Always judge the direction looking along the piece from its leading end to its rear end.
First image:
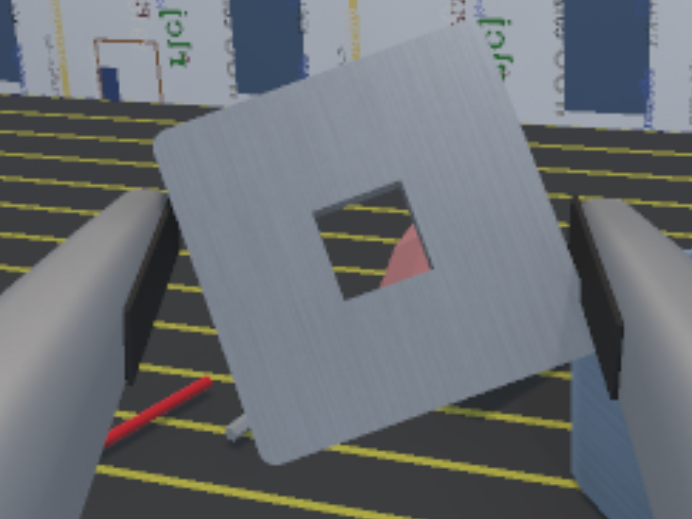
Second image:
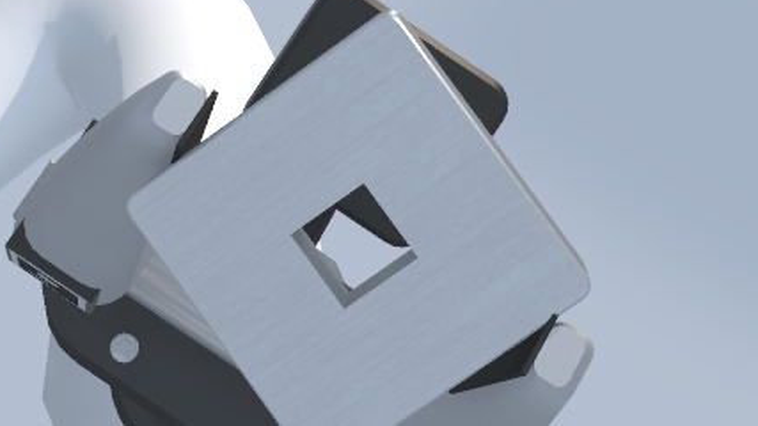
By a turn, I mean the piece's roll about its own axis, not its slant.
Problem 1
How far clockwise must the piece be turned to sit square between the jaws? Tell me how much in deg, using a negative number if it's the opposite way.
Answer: -21.3
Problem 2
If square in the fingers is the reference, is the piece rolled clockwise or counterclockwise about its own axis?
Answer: Clockwise
